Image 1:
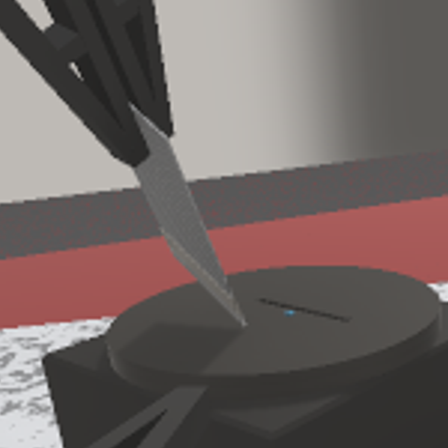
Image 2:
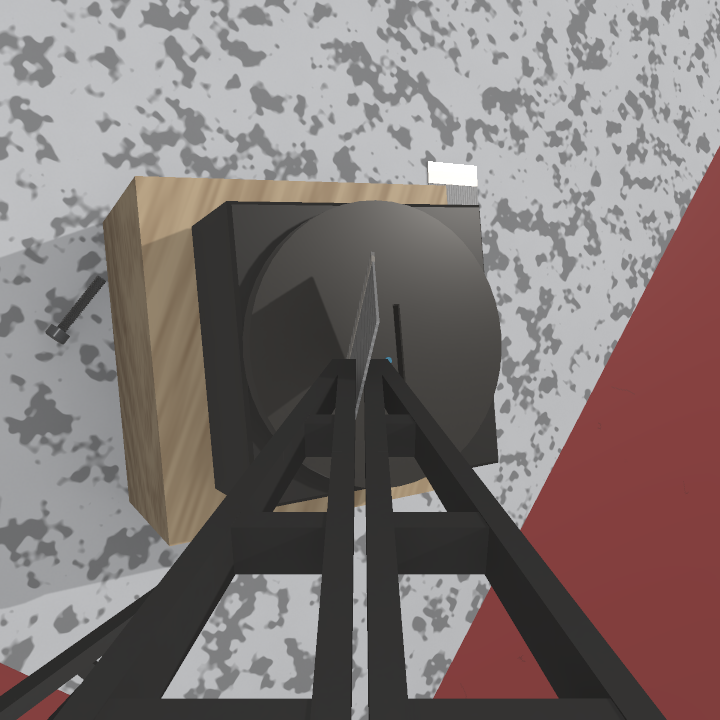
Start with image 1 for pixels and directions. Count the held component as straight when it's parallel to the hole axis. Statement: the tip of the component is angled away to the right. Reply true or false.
true
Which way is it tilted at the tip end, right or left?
right
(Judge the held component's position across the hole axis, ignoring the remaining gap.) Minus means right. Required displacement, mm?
-20 mm
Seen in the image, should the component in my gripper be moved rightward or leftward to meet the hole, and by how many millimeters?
Rightward, 20 mm
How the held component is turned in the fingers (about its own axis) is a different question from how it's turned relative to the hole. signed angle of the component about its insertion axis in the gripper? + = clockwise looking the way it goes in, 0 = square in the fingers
+12°
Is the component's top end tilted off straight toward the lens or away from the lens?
Toward the lens, 33 degrees.
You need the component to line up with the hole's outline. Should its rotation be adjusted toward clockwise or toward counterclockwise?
It should be adjusted toward counterclockwise.
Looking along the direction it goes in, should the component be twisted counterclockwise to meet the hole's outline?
Yes.
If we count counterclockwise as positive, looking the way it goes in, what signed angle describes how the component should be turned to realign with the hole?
12°
